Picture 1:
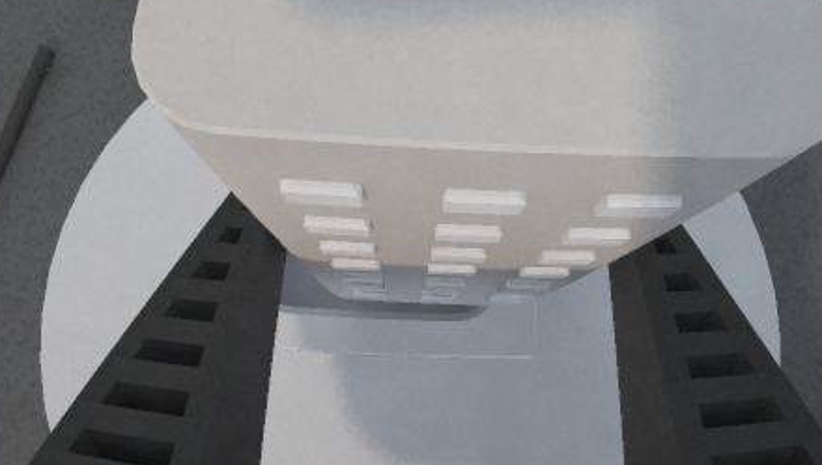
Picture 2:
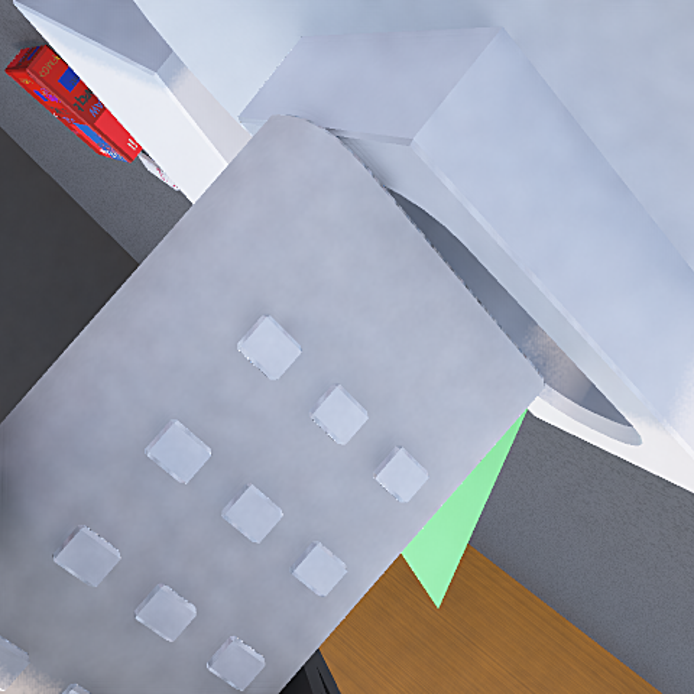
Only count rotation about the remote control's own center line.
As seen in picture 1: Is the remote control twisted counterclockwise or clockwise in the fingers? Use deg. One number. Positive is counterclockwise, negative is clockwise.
-0.7
